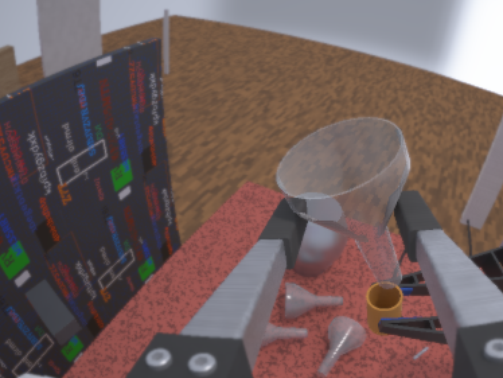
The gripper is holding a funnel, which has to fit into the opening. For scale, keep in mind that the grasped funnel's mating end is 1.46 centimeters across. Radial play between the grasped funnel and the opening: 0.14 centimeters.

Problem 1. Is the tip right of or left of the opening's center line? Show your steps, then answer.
Tip at (389, 278), opening at (384, 295)
Gap along the axis ≈ 29.3 mm
Pushed straight in, it lands at (388, 312)
Its miss has a component of 4.8 px right
Scale that way ≈ 1.87 px/mm
Offset = 4.8 / 1.87 = 2.6 mm
Final answer: right
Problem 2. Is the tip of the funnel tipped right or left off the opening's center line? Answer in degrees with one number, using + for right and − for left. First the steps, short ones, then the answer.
Tip at (389, 278)
50 mm back along its center line: (357, 201)
If it were straight, that would be at (391, 195)
The difference has a component of 33.9 px left
At about 2.67 px/mm, that's 33.9 / 2.67 = 12.7 mm
Its rear end leans asin(12.7 / 50) = 15° that way, so its tip points right
Final answer: 15
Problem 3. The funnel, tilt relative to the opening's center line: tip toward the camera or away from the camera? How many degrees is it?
away, 2°
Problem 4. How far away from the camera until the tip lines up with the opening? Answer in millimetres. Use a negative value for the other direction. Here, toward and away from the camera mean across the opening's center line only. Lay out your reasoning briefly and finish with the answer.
Tip at (389, 278), opening at (384, 295)
Gap along the axis ≈ 29.3 mm
Pushed straight in, it lands at (388, 312)
Its miss has a component of 16.4 px toward the camera
Scale that way ≈ 1.52 px/mm
Offset = 16.4 / 1.52 = 10.8 mm
Final answer: 10.8
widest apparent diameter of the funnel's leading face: 25 px
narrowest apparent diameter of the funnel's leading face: 19 px
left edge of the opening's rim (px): (368, 295)
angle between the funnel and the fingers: 69°
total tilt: 15°
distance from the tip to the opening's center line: 11.1 mm
